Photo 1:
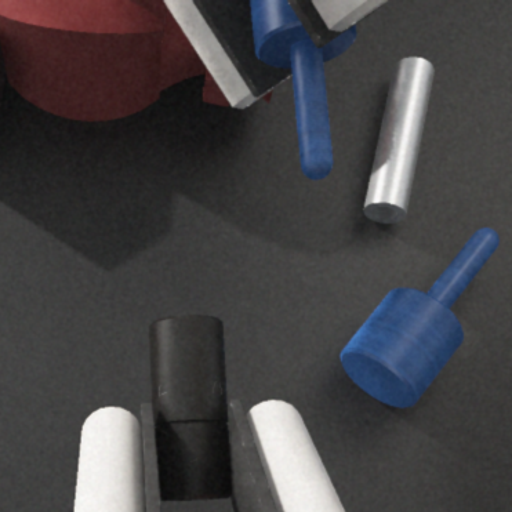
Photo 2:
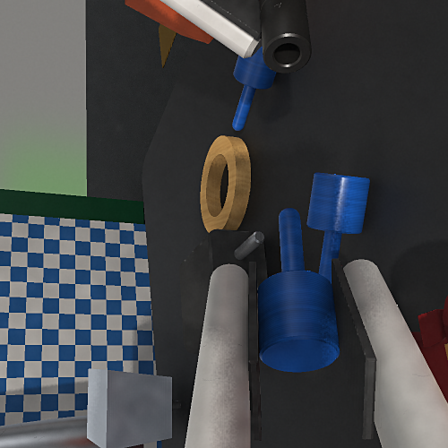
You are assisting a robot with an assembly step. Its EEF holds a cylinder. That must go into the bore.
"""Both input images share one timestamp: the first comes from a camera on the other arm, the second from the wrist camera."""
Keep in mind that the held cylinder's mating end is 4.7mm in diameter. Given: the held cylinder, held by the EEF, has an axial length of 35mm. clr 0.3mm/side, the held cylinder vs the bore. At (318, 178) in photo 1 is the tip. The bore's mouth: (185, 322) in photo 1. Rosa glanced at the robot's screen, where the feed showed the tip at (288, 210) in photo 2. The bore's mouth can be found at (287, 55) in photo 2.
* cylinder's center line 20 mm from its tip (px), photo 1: (305, 49)
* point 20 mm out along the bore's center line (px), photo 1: (178, 180)
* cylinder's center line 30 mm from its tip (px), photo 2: (297, 331)
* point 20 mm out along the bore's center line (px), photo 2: (293, 125)
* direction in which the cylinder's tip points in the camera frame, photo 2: [0.02, -0.83, 0.56]
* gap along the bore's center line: 22.7 mm
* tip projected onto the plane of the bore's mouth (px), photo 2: (282, 134)
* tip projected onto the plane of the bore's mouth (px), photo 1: (328, 329)

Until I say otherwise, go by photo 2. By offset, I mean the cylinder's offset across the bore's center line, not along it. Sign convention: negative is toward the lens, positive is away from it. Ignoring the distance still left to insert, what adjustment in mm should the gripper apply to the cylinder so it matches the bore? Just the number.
-22.9

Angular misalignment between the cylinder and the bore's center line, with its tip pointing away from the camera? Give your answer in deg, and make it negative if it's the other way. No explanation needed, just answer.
2

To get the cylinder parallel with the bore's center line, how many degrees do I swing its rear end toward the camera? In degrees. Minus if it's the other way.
-2

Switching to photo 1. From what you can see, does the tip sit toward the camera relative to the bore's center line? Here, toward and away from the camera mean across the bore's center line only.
no

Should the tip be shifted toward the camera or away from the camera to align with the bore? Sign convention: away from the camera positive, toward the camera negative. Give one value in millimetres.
-12.0
